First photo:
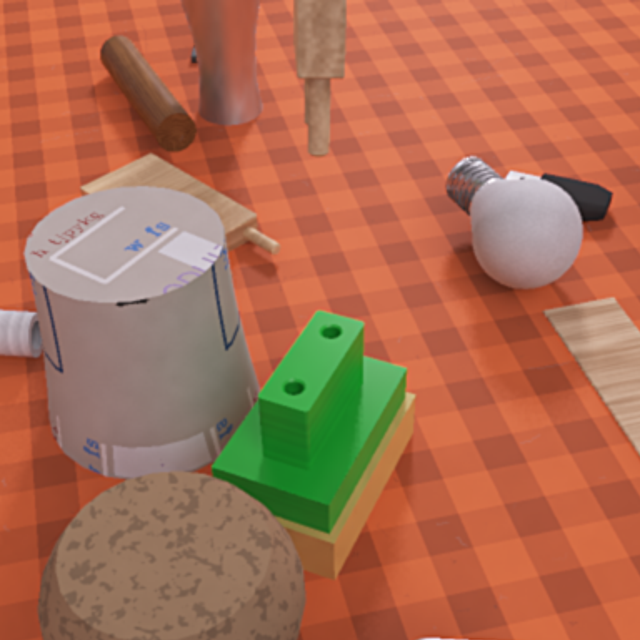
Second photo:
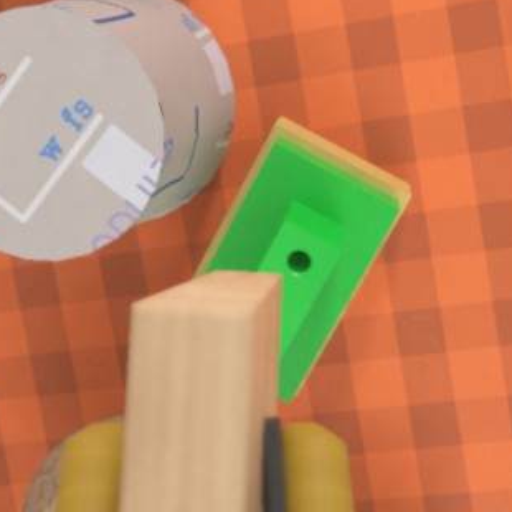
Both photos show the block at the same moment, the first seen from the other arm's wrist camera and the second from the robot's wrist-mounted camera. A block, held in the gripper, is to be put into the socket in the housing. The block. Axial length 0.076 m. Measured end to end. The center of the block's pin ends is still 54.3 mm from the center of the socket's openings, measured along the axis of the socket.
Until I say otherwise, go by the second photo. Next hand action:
Swing the block's tail end 14° to the far side, pivoting on its tip. Roll it 26° clockwise, as seen from its tail end. Move the block 7.2 mm to the far side. Then push it straight in.
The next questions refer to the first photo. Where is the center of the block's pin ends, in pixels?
(315, 139)
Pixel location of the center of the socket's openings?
(312, 358)
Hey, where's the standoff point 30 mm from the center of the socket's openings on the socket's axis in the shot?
(309, 255)
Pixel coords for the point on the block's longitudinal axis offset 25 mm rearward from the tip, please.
(318, 9)
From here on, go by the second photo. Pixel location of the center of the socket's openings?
(273, 307)
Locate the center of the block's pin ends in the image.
(252, 378)
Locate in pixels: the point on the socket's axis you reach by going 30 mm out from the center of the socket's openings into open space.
(256, 361)
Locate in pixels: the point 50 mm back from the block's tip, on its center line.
(217, 458)
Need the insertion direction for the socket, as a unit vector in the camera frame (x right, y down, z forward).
[0.17, -0.12, 0.98]
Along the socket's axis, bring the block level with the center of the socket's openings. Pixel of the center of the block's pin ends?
(284, 275)
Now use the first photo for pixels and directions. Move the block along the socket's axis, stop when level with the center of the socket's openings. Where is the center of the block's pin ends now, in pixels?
(320, 339)
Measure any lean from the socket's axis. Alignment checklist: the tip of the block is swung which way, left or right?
left
